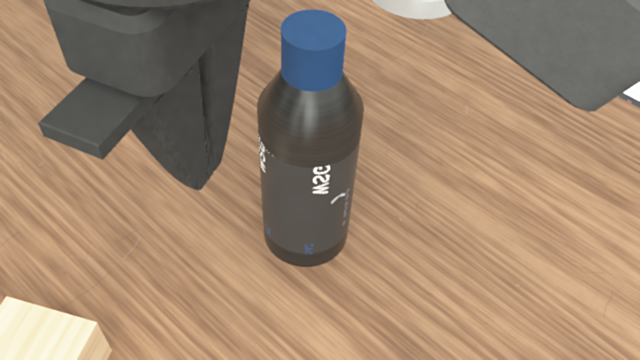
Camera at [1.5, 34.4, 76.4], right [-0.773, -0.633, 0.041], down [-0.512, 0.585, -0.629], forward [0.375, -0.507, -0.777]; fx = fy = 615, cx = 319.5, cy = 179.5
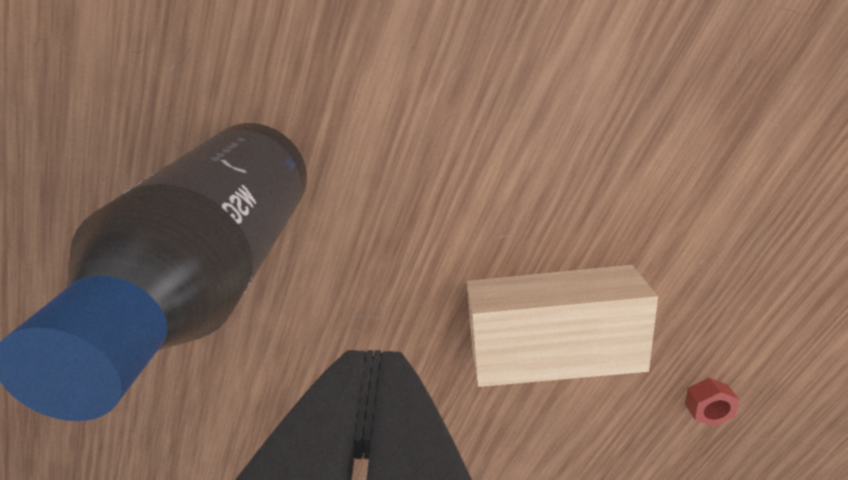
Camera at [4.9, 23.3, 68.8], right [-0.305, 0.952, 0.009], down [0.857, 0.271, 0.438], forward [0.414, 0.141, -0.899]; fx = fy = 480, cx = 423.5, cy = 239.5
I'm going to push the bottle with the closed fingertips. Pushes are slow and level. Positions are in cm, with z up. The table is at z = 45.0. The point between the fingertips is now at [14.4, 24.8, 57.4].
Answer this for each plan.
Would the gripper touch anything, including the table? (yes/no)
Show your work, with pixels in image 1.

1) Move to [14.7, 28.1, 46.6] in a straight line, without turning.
Path of the gripper's tip: [203, 174] to [173, 342]
Height above the table: 12.4 cm to 1.6 cm
Nothing is in the way.
Answer: no
